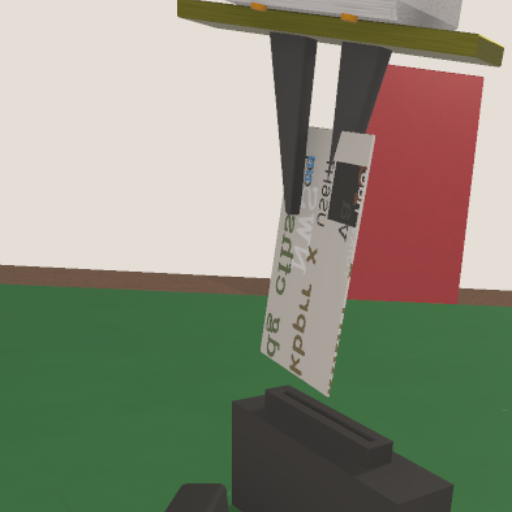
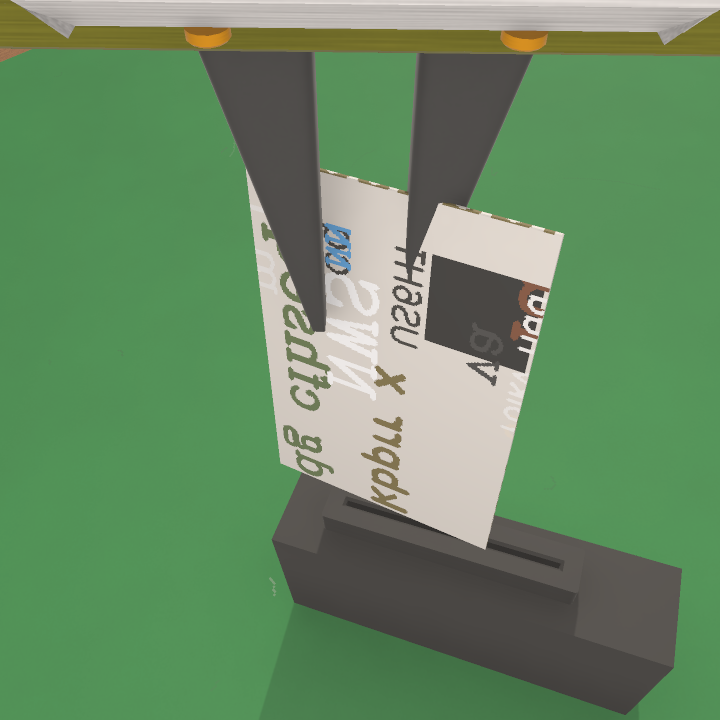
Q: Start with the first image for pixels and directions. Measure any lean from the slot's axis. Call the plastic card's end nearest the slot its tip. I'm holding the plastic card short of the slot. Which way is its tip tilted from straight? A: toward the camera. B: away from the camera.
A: A
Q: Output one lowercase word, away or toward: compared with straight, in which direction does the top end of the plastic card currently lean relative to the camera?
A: away
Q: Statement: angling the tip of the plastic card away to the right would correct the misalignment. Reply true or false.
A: true
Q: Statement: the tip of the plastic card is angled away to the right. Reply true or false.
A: false
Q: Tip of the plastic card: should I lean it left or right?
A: Right.
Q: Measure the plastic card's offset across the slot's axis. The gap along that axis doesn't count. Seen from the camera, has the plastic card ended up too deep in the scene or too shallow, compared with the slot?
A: Too deep
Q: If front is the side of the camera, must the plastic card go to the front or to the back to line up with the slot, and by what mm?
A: To the front, 12.1 mm.
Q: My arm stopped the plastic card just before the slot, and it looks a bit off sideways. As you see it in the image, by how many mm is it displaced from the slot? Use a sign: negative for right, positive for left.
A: +12.5 mm
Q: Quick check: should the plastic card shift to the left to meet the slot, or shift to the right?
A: It should shift to the right.
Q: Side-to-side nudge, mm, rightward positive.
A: 12.5 mm
